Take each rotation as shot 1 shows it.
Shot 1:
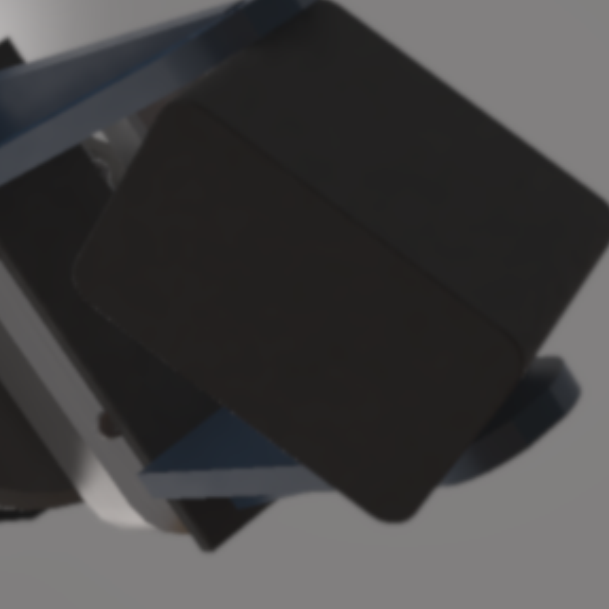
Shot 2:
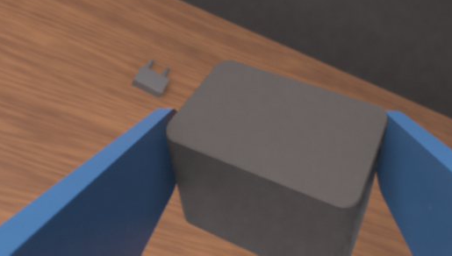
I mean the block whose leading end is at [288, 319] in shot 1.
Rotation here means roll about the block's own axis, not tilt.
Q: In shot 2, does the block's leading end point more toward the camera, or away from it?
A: Away

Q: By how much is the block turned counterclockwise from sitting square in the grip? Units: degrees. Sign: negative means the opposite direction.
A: 23.8
